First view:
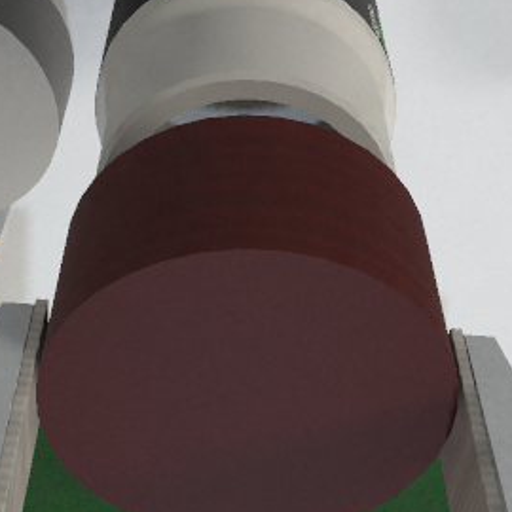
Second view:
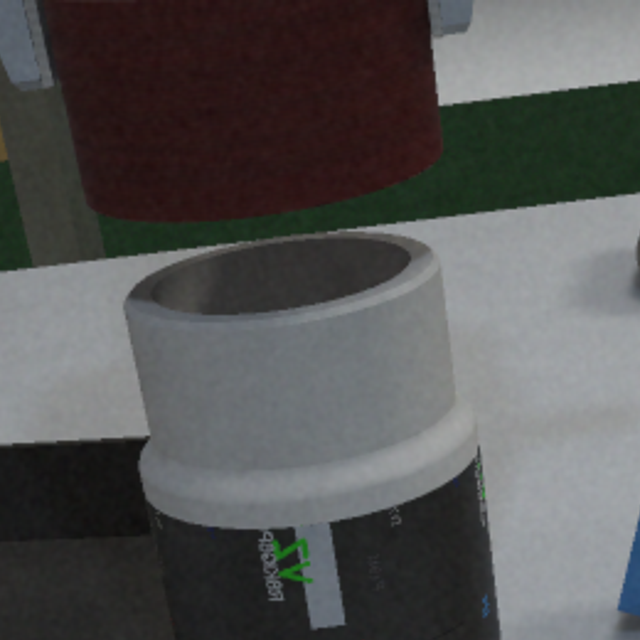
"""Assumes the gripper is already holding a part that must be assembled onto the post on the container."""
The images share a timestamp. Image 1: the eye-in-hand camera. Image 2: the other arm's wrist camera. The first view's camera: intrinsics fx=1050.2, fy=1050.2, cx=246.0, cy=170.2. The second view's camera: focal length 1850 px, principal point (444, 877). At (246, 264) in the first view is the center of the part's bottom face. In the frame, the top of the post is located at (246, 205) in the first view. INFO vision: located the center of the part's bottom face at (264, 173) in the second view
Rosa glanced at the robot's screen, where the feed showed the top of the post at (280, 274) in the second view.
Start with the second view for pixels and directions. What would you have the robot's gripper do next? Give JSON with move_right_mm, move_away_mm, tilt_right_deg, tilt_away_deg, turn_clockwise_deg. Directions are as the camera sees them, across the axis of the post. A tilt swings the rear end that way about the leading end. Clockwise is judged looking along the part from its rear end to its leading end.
{"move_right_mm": 0.0, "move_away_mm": -0.2, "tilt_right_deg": 0, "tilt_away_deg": 0, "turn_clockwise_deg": 0}
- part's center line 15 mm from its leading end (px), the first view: (247, 355)
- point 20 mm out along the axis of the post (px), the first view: (246, 312)
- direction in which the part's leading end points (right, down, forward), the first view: [0.00, -0.59, 0.81]
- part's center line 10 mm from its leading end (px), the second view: (250, 84)
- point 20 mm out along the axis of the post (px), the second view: (253, 101)
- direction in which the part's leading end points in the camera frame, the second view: [0.12, 0.83, 0.54]
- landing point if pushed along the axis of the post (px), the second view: (280, 273)
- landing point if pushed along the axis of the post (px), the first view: (246, 204)
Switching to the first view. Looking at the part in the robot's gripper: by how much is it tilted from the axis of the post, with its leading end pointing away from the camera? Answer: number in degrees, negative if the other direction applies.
0
